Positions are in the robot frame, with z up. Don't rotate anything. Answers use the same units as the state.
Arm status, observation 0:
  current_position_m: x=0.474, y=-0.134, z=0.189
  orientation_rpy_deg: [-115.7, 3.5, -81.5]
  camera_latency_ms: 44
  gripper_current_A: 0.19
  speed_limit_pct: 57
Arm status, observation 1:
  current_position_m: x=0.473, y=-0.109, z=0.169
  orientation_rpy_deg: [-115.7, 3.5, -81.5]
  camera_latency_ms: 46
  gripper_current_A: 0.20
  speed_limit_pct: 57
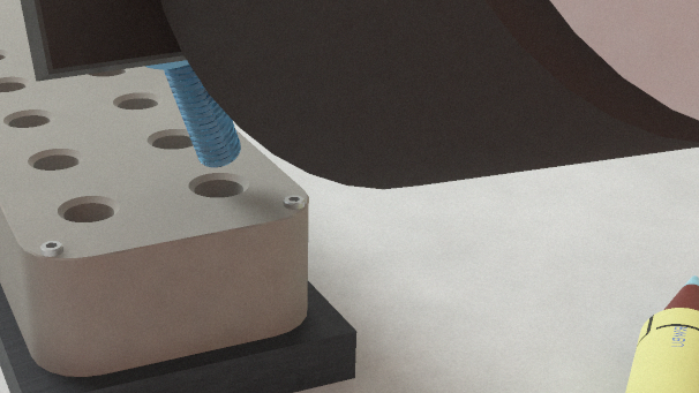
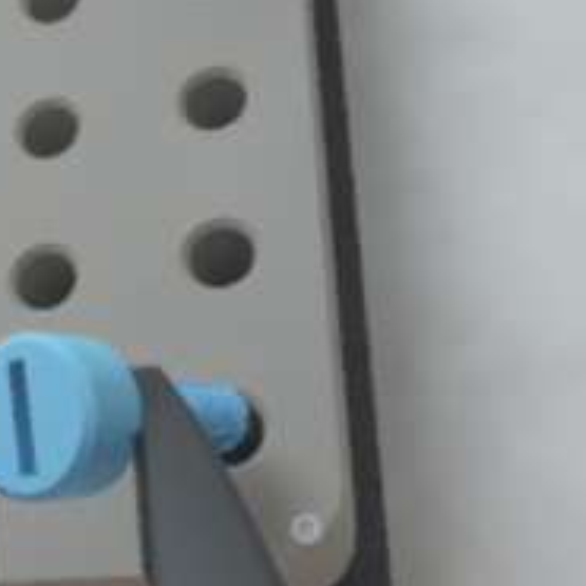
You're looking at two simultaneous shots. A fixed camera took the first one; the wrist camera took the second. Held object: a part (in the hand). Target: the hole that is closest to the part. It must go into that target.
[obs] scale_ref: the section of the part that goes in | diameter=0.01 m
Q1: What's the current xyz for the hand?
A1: x=0.473, y=-0.109, z=0.169
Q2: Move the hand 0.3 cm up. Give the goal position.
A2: x=0.473, y=-0.109, z=0.172
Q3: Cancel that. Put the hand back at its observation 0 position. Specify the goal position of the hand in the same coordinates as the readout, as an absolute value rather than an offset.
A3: x=0.474, y=-0.134, z=0.189
